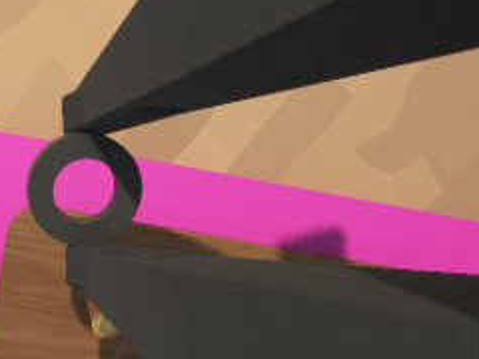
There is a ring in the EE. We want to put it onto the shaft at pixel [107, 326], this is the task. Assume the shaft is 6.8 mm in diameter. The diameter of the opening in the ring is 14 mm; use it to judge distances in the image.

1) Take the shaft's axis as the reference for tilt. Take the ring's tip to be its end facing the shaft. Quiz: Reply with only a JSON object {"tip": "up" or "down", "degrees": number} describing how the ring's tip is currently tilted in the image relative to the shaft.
{"tip": "up", "degrees": 9.4}
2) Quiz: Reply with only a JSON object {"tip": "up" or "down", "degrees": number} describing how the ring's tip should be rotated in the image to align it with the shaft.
{"tip": "down", "degrees": 9.4}
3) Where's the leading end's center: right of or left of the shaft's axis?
left
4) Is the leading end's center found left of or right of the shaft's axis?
left
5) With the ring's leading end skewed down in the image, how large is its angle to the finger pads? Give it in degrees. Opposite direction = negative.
-15.7
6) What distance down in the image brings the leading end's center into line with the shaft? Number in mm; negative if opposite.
32.8
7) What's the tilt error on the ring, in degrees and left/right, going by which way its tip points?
7.7° left
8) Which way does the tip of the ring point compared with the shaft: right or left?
Left
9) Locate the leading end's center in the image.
(82,187)
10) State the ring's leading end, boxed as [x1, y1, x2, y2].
[26, 131, 136, 240]
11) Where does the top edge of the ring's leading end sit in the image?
(84,130)
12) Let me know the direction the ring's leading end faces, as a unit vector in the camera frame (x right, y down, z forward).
[-0.23, -0.25, 0.94]
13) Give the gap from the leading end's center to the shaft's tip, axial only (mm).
5.7
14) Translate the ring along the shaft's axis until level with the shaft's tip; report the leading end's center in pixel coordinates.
(81,185)
